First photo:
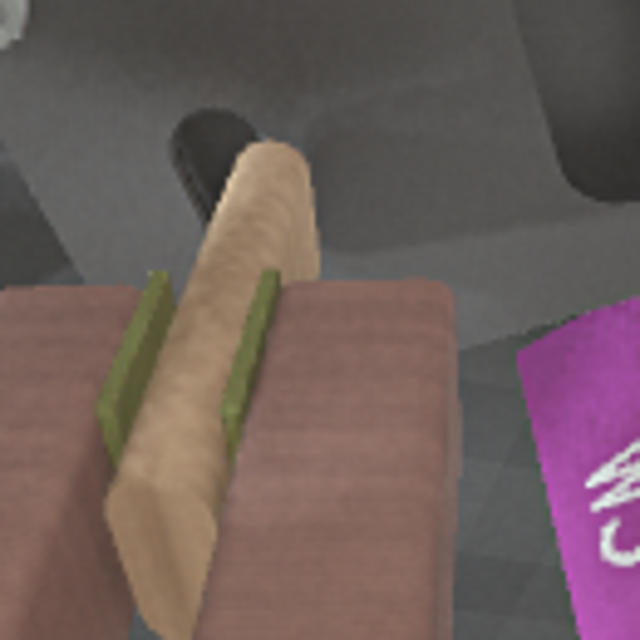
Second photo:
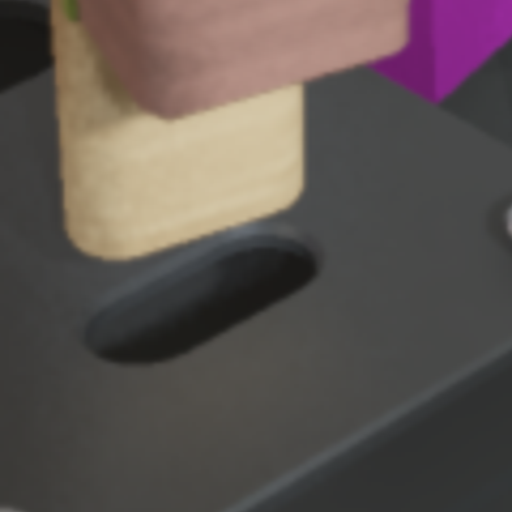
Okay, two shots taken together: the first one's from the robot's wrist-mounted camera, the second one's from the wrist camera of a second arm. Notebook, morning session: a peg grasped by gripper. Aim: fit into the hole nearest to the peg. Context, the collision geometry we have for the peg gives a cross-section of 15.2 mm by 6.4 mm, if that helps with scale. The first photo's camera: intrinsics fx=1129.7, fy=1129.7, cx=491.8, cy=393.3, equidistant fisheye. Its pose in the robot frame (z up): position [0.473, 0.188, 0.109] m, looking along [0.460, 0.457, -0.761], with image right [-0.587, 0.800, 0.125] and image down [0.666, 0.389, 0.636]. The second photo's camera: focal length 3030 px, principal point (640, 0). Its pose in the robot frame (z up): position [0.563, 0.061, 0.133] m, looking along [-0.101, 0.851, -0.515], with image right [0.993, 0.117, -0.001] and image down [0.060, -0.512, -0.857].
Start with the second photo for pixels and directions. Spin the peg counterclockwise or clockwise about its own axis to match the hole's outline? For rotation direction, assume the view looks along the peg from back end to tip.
Counterclockwise
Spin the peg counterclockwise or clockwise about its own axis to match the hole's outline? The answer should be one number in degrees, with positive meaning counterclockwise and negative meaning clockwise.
+15
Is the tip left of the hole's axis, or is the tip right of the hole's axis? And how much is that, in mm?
0.5 mm left
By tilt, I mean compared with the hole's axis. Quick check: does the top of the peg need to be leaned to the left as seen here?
Yes.
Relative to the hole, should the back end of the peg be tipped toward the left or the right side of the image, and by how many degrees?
Toward the left side, 2 degrees
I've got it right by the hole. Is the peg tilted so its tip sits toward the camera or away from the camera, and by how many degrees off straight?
Tip away from the camera, 7°
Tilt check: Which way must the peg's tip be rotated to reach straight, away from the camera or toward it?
The tip must be rotated 7° toward the camera.
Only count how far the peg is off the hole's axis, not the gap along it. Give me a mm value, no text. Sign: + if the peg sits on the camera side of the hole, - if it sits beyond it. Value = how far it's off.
-3.8
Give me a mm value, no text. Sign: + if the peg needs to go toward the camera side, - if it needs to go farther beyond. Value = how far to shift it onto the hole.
3.8
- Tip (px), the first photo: (278, 220)
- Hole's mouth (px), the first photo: (237, 191)
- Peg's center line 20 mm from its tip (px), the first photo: (233, 365)
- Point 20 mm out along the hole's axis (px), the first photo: (221, 325)
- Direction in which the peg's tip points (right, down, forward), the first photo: [0.01, -0.64, 0.77]
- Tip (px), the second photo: (185, 202)
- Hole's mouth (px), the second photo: (202, 291)
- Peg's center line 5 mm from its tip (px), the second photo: (183, 140)
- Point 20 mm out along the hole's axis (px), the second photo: (176, 14)
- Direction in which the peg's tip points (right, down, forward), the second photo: [-0.06, 0.79, 0.61]
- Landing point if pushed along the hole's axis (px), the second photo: (191, 256)
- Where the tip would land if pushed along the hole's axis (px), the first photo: (279, 196)
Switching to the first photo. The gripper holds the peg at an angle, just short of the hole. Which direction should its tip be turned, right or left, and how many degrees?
Left, 8 degrees
